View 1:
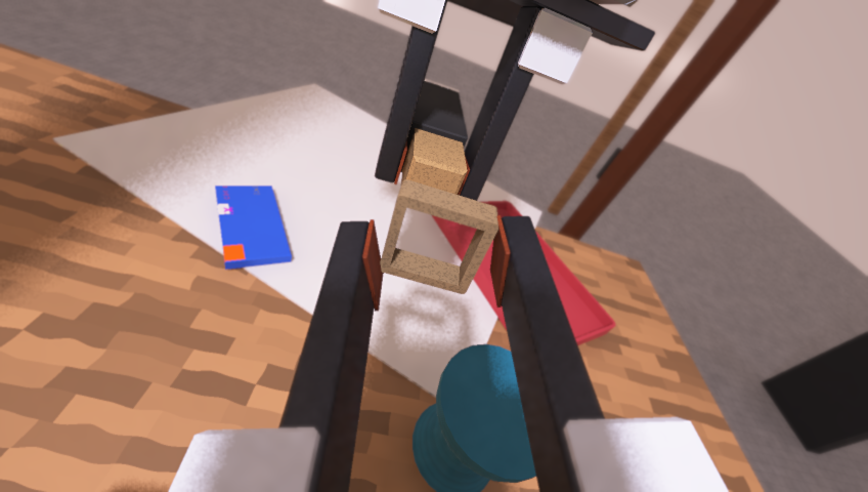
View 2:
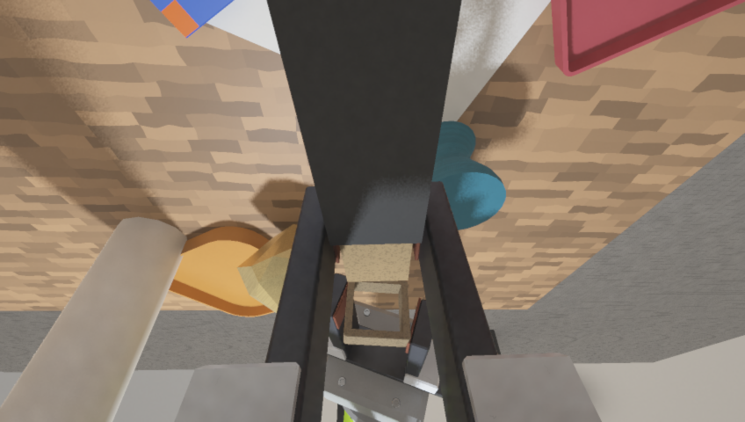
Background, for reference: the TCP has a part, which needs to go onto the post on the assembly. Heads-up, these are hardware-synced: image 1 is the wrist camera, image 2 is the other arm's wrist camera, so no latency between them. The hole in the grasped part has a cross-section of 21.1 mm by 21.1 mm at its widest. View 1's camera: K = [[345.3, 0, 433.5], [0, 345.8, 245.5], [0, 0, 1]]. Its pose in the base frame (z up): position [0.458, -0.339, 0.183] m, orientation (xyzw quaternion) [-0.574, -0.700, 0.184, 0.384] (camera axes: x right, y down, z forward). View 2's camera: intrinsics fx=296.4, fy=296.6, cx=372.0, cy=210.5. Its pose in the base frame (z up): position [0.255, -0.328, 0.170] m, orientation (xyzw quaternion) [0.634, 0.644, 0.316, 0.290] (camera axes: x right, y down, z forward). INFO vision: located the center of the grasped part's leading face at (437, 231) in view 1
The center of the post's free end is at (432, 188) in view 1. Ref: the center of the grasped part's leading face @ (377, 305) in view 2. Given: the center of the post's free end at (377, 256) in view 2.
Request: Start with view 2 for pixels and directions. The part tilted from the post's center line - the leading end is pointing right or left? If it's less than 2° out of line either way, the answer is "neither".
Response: right
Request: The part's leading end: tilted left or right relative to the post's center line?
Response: right
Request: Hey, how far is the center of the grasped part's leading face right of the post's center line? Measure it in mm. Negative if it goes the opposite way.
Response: -0.6
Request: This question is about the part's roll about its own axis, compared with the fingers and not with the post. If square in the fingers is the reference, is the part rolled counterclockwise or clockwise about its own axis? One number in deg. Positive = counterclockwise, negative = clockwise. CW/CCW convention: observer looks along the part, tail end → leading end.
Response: -18
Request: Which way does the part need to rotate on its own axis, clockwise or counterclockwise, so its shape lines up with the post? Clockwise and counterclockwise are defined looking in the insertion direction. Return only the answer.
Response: clockwise
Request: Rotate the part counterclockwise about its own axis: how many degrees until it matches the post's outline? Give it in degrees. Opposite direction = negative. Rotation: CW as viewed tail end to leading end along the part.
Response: -2
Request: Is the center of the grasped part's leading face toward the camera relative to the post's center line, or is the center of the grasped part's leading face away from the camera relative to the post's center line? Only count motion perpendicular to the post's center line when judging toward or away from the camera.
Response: toward
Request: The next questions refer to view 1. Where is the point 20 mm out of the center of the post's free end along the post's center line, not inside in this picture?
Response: (432, 221)
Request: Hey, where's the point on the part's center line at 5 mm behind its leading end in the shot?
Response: (435, 241)
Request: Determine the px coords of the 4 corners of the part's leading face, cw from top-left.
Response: (403, 177), (498, 206), (465, 275), (384, 252)
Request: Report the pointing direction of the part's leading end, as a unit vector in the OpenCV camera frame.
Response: [0.09, -0.61, 0.79]
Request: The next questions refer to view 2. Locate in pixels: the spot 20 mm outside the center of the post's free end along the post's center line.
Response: (378, 282)
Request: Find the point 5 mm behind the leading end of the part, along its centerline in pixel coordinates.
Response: (376, 310)
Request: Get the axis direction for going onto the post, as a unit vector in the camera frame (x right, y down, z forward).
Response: [-0.03, -0.64, -0.77]
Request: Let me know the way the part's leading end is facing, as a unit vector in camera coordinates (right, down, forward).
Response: [0.09, -0.67, -0.74]
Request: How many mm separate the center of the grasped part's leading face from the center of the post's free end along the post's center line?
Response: 31.0 mm
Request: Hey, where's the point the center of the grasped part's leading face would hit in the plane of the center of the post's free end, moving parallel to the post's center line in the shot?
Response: (376, 270)
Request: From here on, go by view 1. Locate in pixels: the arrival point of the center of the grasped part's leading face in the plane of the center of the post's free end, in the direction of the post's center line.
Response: (435, 176)
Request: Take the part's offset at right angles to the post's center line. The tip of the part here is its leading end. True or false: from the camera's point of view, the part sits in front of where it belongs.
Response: True
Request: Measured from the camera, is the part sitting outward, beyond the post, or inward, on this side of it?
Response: Inward
